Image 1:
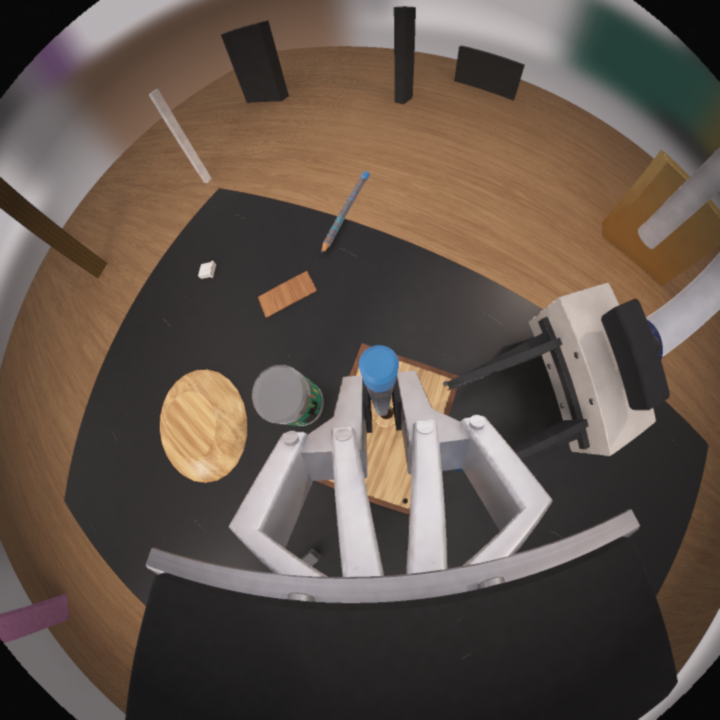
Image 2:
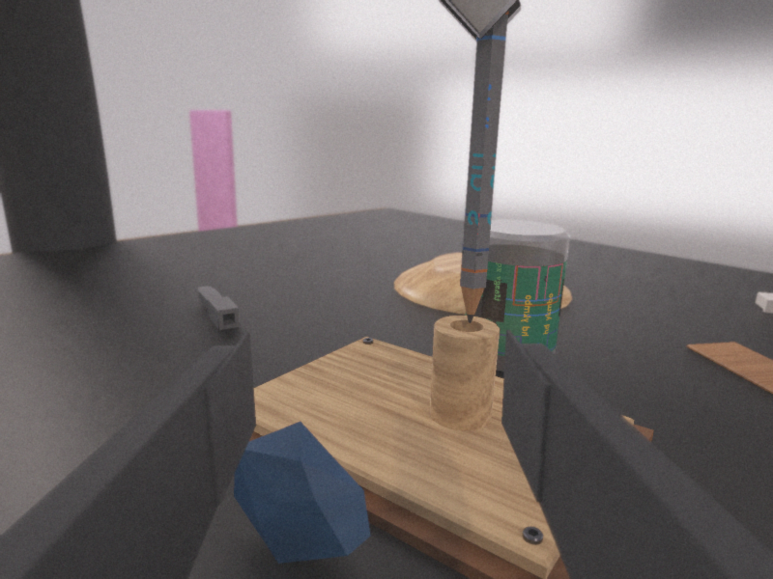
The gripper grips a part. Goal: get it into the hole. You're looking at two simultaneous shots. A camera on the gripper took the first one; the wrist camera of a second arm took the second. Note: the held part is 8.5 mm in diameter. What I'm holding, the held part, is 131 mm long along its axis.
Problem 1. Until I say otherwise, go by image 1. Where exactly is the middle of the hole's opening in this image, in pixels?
[386, 412]

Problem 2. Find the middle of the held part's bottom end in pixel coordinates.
[382, 411]

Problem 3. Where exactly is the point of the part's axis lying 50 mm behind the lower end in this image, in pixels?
[381, 403]

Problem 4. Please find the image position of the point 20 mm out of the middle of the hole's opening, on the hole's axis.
[386, 409]

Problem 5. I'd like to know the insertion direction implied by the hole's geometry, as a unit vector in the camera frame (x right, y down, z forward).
[0.06, 0.22, 0.97]

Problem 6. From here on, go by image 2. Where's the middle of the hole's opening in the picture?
[466, 325]

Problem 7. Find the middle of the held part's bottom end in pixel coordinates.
[469, 322]

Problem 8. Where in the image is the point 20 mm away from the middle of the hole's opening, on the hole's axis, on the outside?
[471, 260]

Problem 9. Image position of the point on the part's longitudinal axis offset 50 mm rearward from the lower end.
[482, 151]

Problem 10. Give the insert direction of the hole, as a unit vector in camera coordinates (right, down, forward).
[-0.03, 0.96, 0.29]

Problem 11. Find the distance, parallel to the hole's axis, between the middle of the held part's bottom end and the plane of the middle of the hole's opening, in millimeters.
0.2 mm

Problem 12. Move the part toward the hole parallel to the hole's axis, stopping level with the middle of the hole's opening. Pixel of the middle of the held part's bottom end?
[469, 323]

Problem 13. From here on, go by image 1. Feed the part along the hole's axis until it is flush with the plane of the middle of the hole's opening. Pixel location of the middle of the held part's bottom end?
[382, 411]

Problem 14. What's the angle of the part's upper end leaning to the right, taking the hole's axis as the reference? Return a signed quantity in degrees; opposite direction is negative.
0

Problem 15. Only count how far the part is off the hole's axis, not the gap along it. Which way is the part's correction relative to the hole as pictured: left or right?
Right

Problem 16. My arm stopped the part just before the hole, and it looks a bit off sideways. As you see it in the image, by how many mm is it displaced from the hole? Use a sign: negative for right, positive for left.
+2.7 mm

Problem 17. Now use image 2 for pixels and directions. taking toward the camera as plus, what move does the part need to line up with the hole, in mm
+2.6 mm
